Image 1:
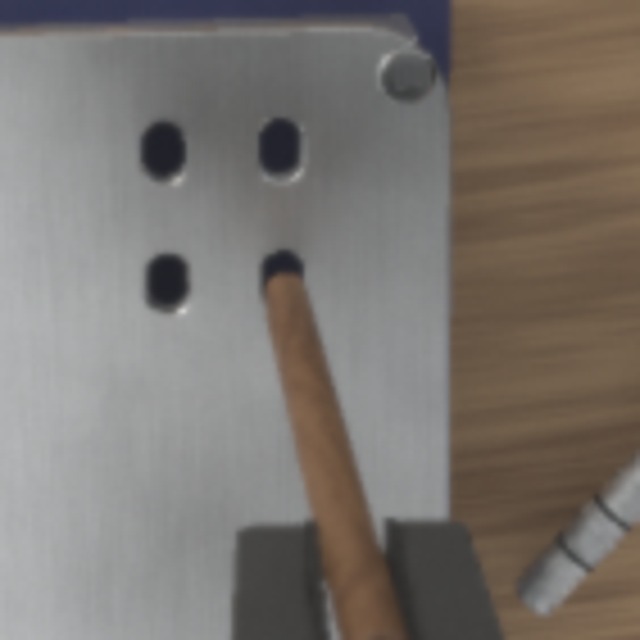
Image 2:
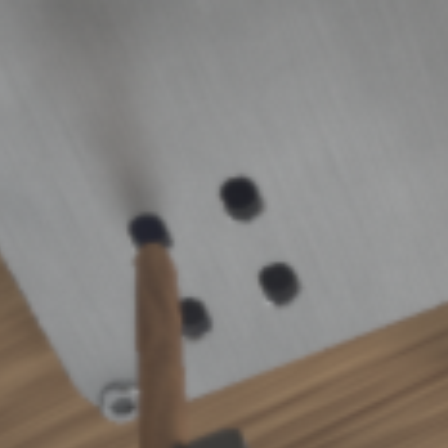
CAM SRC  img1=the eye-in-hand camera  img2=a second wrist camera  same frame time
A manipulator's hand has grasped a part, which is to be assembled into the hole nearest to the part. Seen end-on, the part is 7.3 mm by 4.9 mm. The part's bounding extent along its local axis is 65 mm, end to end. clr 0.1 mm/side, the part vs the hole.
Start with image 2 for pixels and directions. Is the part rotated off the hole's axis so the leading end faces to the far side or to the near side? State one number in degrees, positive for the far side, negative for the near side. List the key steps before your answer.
If it were straight, the part would be seen about 37° from end-on
It's seen about 31° from end-on
Its back end leans 37 - 31 = 6° to the near side, so its leading end points to the far side
Answer: 6
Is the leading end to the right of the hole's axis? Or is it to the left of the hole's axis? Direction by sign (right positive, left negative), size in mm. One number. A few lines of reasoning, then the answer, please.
Leading end at (155, 265), hole at (149, 237)
Gap along the axis ≈ 6.7 mm
Pushed straight in, it lands at (149, 236)
Its miss has a component of 0.0 px left
Scale that way ≈ 7.23 px/mm
Offset = 0.0 / 7.23 = 0.0 mm
Answer: 0.0
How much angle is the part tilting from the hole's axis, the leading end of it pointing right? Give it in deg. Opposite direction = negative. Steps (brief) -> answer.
Leading end at (155, 265)
30 mm back along its center line: (162, 398)
If it were straight, that would be at (190, 415)
The difference has a component of 23.5 px left
At about 8.56 px/mm, that's 23.5 / 8.56 = 2.7 mm
Its back end leans asin(2.7 / 30) = 5° that way, so its leading end points right
Answer: 5
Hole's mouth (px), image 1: (283, 281)
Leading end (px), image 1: (285, 301)
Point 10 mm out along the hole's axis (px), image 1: (286, 310)
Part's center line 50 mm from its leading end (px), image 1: (351, 559)
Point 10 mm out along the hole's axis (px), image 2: (159, 279)
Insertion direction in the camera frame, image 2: [-0.07, -0.49, 0.87]
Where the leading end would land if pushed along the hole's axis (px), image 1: (283, 281)
